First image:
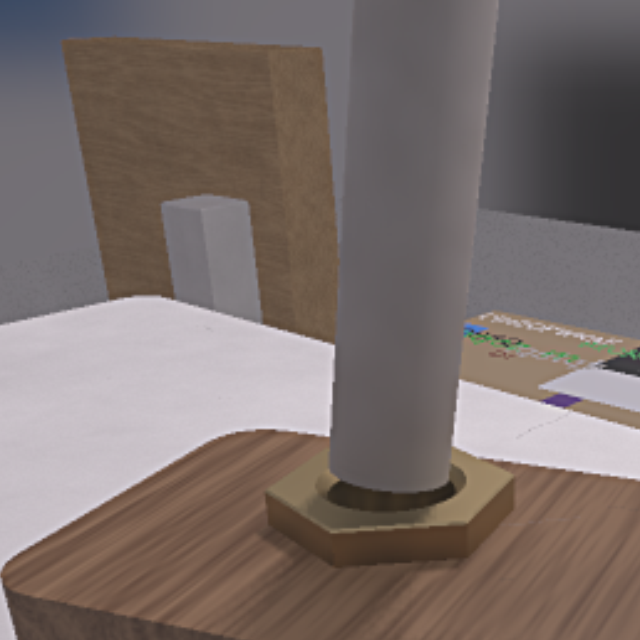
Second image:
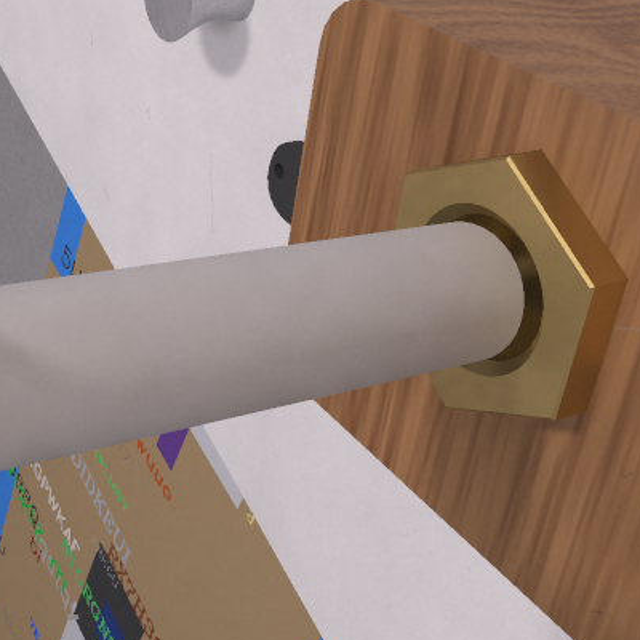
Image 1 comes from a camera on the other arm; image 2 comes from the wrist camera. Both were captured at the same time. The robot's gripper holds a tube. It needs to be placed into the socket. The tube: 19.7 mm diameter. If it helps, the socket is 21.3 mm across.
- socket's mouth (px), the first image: (391, 481)
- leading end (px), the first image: (389, 471)
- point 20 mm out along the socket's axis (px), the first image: (383, 360)
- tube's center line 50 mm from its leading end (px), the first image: (415, 136)
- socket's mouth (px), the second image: (474, 289)
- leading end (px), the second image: (463, 291)
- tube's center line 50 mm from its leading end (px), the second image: (182, 343)
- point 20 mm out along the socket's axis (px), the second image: (360, 317)
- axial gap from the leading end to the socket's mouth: 2 mm
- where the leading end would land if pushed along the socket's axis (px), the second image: (472, 289)
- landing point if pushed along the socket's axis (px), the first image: (389, 481)

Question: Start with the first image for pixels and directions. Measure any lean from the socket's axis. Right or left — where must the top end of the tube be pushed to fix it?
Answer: It must be pushed to the left.

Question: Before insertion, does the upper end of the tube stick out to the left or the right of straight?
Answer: right

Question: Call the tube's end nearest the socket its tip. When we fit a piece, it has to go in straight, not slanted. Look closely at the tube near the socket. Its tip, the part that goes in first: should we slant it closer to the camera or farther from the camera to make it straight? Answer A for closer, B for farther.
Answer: B

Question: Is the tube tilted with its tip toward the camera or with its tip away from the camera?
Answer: It's tilted 4° with its tip toward the camera.

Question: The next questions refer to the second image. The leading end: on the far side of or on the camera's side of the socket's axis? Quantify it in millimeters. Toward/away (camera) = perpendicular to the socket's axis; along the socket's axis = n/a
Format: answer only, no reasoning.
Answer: 0 mm
